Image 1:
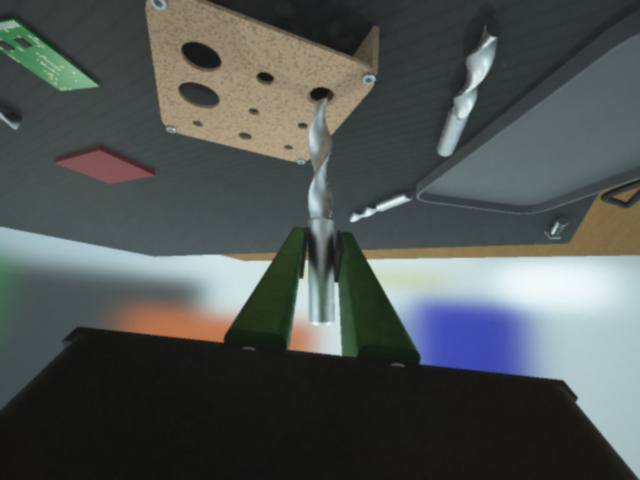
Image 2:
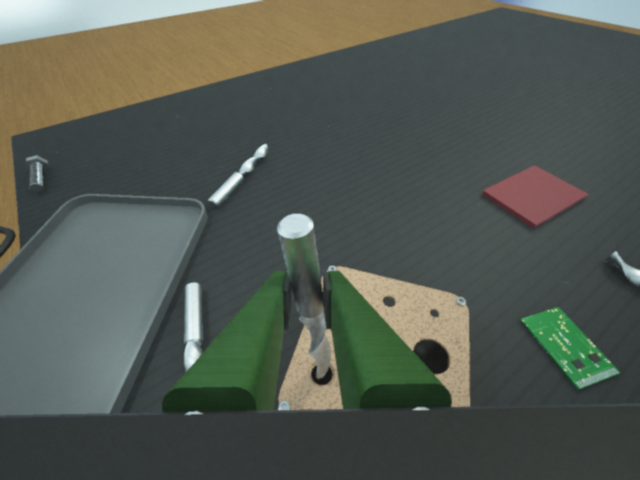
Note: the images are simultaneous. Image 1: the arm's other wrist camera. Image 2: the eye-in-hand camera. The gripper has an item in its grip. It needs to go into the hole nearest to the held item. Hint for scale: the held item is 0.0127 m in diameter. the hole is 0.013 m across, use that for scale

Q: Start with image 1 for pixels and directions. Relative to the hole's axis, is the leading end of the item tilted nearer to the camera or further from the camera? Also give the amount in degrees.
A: Nearer, 4.4°
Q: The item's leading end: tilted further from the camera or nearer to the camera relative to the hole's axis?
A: Nearer
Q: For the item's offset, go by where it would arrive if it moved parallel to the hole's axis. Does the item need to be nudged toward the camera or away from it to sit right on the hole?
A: Toward it
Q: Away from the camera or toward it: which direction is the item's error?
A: Away from the camera.
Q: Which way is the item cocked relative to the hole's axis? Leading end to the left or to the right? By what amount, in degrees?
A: Left, 5.0°
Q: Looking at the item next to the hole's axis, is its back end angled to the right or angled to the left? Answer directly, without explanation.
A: Right
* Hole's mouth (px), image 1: (321, 97)
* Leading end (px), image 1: (319, 104)
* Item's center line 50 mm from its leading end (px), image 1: (320, 195)
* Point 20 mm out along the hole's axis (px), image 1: (318, 130)
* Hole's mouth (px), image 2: (321, 373)
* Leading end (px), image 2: (322, 368)
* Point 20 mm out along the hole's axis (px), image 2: (321, 360)
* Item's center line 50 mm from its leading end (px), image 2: (313, 322)
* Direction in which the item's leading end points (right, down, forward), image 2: [0.11, 0.73, 0.67]
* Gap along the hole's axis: 3.4 mm
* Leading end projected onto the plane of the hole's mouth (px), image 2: (322, 370)
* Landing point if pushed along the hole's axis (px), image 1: (320, 98)
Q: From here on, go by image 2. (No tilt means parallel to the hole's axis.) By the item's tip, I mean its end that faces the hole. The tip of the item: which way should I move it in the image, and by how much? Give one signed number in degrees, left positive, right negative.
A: 5.2°
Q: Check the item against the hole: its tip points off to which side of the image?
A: Right
